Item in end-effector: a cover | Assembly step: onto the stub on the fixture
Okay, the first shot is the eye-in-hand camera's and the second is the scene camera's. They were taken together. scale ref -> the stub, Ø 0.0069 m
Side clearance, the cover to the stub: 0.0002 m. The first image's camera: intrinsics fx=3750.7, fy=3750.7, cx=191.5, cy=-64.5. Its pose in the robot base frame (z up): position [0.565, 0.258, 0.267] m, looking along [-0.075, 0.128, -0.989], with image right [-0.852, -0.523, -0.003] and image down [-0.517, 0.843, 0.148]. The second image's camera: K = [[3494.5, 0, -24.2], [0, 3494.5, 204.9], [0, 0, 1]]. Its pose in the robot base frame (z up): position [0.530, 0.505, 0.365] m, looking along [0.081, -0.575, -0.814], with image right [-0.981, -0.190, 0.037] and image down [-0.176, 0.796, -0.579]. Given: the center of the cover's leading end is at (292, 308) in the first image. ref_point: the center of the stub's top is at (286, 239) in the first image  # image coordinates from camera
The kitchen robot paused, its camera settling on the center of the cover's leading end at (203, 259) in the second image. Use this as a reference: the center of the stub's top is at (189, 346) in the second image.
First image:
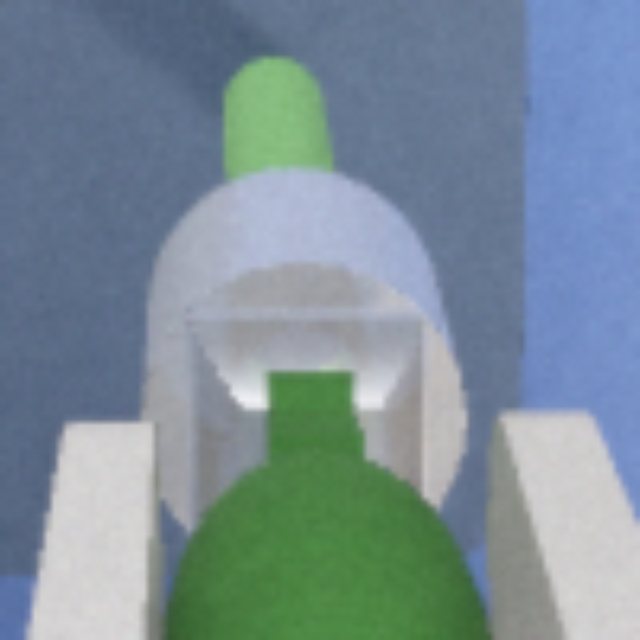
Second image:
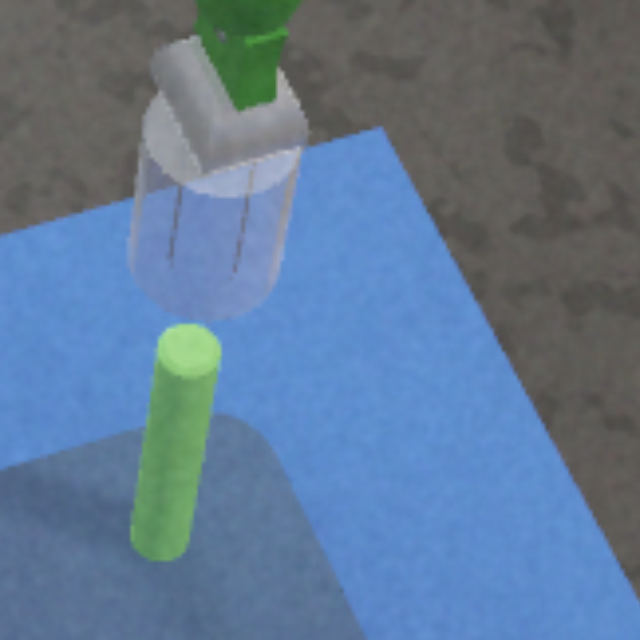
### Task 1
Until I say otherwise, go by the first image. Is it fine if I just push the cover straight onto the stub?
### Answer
Yes. It's lined up and straight, so guide it straight on.
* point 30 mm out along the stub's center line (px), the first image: (299, 375)
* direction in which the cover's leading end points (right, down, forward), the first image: [0.00, -0.15, 0.99]
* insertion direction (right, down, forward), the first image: [0.00, -0.15, 0.99]
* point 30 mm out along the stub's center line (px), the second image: (215, 182)
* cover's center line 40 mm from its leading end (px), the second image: (242, 17)
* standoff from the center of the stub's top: 16 mm
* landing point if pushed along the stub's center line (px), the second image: (189, 346)
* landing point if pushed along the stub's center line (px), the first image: (286, 239)
